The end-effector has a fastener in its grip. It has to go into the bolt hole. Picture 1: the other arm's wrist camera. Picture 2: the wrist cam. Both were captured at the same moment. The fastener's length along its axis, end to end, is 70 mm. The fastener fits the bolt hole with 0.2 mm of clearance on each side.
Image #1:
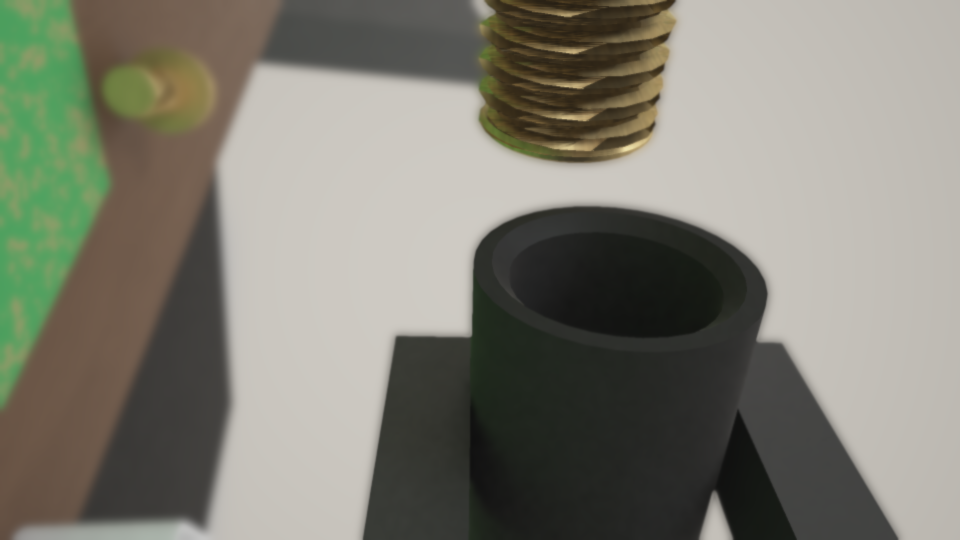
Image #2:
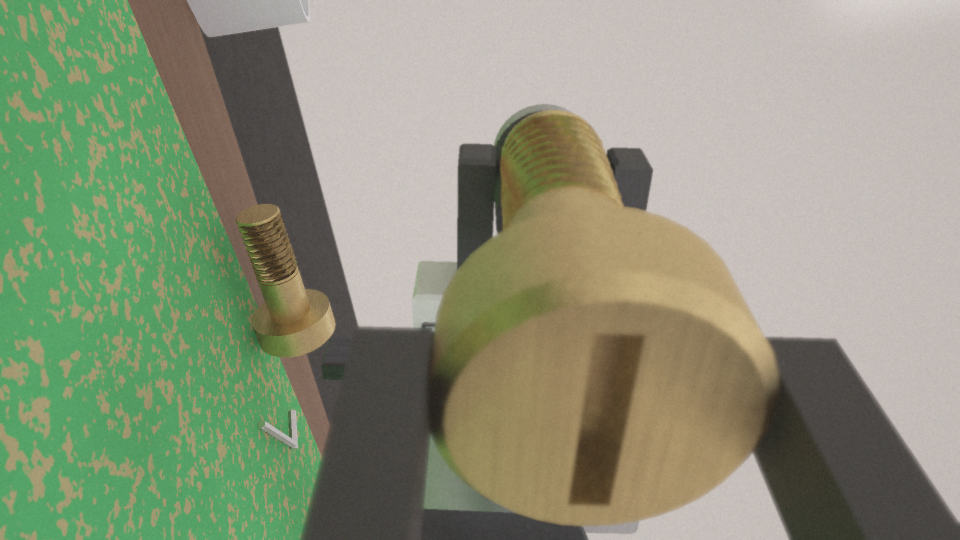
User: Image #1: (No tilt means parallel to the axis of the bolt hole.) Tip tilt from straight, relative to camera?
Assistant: 6° away from the camera.

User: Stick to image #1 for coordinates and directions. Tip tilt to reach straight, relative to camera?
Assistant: 6° toward the camera.

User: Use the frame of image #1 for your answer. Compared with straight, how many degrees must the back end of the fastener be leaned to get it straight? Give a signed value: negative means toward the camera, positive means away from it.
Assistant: +6°

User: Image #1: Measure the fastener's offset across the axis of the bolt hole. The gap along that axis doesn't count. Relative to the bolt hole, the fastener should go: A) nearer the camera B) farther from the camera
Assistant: A

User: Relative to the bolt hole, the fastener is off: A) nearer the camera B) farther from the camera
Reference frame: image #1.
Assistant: B

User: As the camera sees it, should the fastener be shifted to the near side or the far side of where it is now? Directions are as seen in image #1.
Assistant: the near side

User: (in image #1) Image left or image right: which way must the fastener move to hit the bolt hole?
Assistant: Image right

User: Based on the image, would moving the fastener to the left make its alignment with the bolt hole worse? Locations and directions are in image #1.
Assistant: Yes

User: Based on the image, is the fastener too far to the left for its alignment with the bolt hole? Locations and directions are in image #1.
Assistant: Yes
